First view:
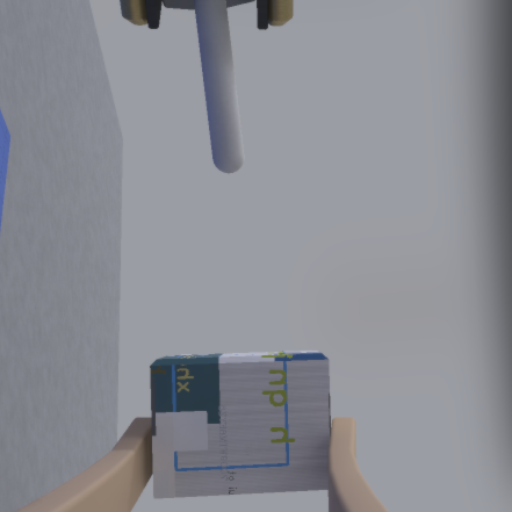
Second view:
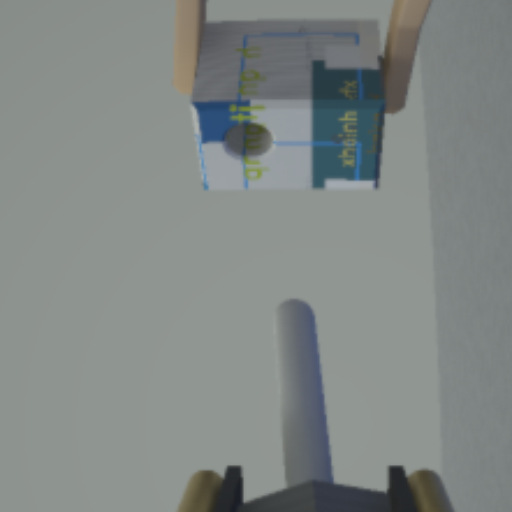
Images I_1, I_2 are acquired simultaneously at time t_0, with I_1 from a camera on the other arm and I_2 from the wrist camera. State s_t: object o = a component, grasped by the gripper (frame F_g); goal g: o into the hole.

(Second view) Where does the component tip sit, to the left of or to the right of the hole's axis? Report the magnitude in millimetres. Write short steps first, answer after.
Tip at [292, 303], hole at [248, 142]
Gap along the axis ≈ 35.0 mm
Pushed straight in, it lands at [295, 139]
Its miss has a component of 46.6 px right
Scale that way ≈ 5.84 px/mm
Offset = 46.6 / 5.84 = 8.0 mm
Final answer: 8.0 mm right
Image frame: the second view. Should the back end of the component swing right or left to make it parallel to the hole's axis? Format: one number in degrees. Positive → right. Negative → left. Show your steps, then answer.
Tip at [292, 303]
30 mm back along its center line: [310, 490]
If it were straight, that would be at [290, 497]
The difference has a component of 19.5 px right
At about 7.92 px/mm, that's 19.5 / 7.92 = 2.5 mm
Its back end leans asin(2.5 / 30) = 5° that way, so its tip points left
Final answer: -5
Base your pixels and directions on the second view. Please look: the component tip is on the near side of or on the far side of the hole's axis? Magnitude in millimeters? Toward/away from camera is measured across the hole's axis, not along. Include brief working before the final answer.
The second view: tip at [292, 303], hole at [248, 142]
The first view: tip at [230, 172], hole at [277, 353]
Let g be the gap along the axis, d the offset away from the second view's camera, and s the offset to the right in the second view
s ≈ 8.0 mm
In the second view it looks 22.8 mm out along the axis: 0.68 g + 0.73 d - 0.03 s = 22.8
In the first view it looks 34.9 mm out along the axis: 1.0 g + 0.03 d = 34.9
Solving: g = 34.9 mm, d = -1.0 mm
Final answer: 1.0 mm to the near side
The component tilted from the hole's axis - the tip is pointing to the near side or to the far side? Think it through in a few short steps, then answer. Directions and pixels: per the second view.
Tip at [292, 303]
30 mm back along its center line: [310, 490]
If it were straight, that would be at [290, 497]
The difference has a component of 6.1 px to the near side
At about 2.98 px/mm, that's 6.1 / 2.98 = 2.0 mm
Its back end leans asin(2.0 / 30) = 4° that way, so its tip points to the far side
Final answer: Far side
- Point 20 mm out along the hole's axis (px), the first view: [274, 250]
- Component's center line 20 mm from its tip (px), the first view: [217, 67]
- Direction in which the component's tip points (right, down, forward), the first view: [0.11, 0.99, 0.06]
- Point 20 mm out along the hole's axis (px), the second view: [242, 228]
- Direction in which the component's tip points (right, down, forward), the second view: [-0.09, -0.86, 0.50]
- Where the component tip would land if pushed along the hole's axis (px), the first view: [235, 355]
